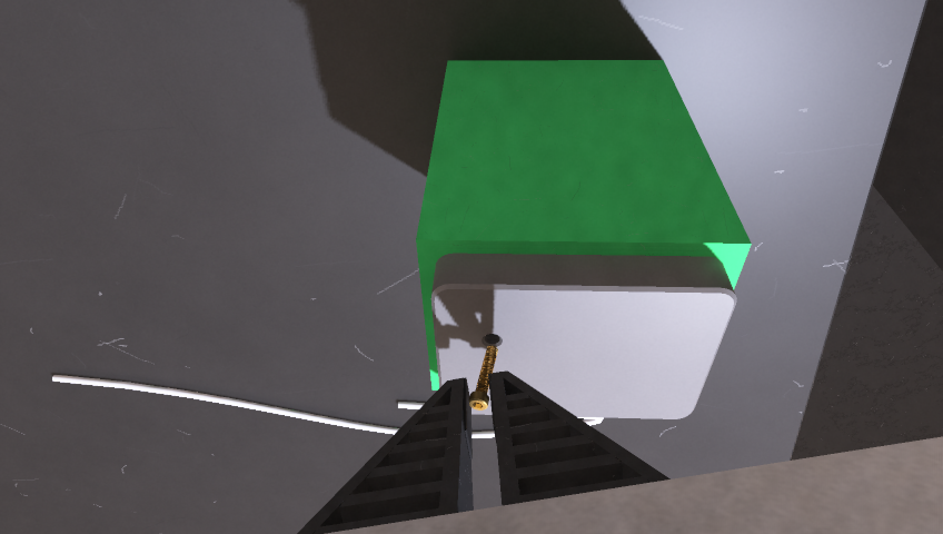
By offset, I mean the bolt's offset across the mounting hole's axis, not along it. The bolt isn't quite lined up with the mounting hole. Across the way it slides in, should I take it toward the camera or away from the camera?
toward

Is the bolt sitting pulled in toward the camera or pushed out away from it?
Pushed out away from the camera, 2.7 mm.

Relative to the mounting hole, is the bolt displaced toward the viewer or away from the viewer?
Away from the viewer

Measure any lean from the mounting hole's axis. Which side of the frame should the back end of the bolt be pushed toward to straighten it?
Right

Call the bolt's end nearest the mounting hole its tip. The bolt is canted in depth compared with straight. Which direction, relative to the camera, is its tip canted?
Toward the camera

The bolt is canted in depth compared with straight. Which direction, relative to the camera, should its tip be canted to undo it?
Away from the camera
